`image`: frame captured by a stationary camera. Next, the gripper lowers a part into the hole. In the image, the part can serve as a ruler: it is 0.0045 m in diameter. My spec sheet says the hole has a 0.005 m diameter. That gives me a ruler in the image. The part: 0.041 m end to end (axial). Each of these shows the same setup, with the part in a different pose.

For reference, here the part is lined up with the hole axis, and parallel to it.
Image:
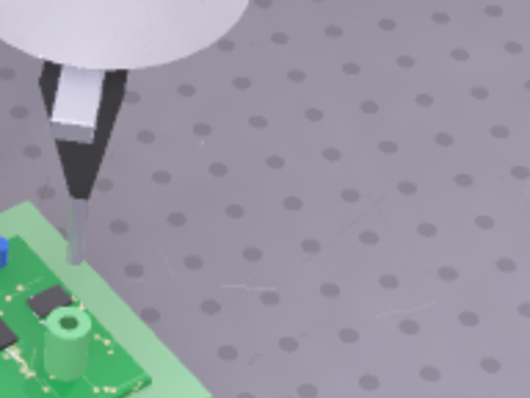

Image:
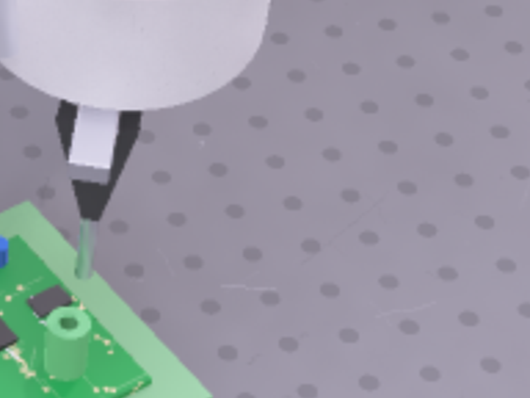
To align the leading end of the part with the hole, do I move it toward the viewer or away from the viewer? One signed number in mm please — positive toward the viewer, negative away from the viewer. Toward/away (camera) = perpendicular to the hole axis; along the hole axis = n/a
8
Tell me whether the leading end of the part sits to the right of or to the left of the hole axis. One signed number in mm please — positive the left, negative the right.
-3
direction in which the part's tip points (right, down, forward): [0.00, 0.65, 0.76]

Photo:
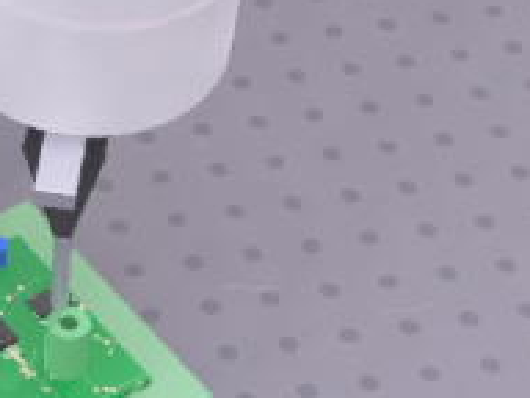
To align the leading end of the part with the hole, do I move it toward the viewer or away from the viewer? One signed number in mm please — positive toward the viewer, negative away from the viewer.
3
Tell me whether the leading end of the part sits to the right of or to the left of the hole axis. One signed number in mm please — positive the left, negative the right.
3
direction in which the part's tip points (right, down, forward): [0.02, 0.79, 0.62]

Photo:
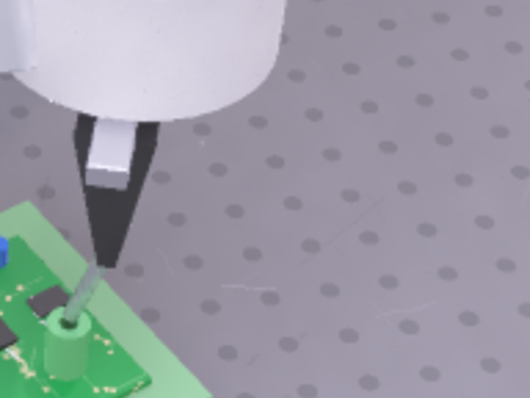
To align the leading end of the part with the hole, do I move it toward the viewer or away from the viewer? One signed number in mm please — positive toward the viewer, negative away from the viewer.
1
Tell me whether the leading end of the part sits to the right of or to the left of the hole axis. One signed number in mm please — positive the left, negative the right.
0
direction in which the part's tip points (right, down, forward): [-0.26, 0.62, 0.74]

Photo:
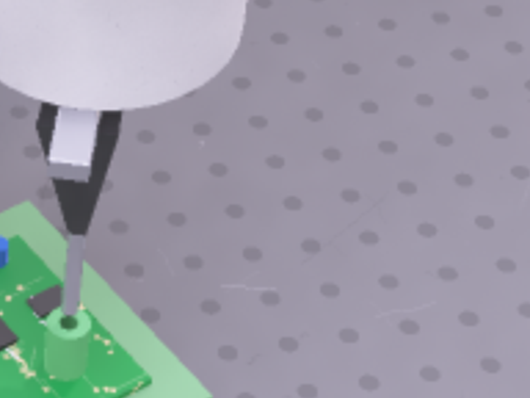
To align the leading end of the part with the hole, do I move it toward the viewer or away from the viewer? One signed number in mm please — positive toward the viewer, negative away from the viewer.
0
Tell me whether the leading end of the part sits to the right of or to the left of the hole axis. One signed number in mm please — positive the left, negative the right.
0
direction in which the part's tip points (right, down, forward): [-0.03, 0.85, 0.53]

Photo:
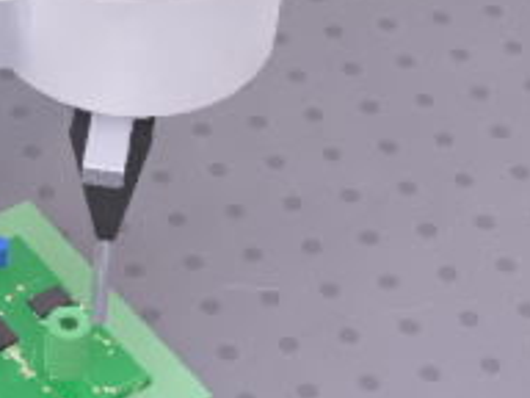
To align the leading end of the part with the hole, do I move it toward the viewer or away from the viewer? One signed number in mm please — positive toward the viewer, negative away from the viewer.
-1
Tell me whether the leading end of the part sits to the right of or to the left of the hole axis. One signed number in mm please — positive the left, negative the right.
-7
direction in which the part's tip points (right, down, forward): [-0.05, 0.89, 0.46]

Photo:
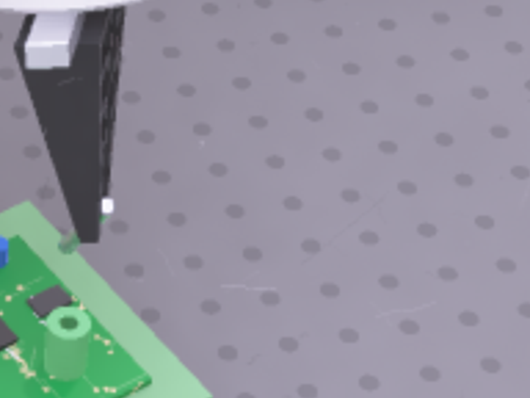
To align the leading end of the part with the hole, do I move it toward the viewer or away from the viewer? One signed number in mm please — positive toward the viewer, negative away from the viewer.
0
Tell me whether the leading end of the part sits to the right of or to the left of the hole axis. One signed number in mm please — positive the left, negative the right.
2
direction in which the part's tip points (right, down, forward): [-0.13, 0.23, 0.96]

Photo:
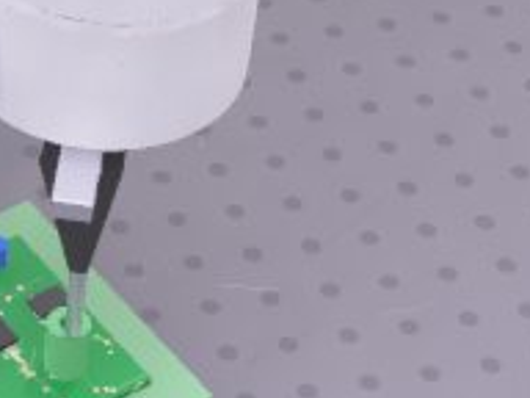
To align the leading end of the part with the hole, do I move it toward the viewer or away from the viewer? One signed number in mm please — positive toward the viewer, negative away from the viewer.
-4
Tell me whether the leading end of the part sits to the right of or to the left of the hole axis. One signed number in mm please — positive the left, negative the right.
-1
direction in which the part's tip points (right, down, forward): [0.01, 0.70, 0.71]
